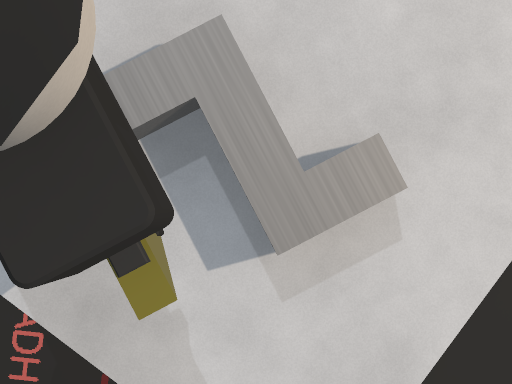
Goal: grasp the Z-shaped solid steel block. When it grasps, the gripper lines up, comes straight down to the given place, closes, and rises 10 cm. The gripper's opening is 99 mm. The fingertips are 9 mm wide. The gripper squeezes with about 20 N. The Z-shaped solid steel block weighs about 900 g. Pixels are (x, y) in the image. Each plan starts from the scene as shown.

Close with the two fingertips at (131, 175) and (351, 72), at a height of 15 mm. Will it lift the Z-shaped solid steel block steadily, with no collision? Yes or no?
Yes

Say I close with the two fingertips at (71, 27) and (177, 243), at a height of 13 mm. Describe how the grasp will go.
It swings in the fingers, since they grip too far from its center of mass.

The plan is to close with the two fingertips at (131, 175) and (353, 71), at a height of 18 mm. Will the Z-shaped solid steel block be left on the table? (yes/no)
no
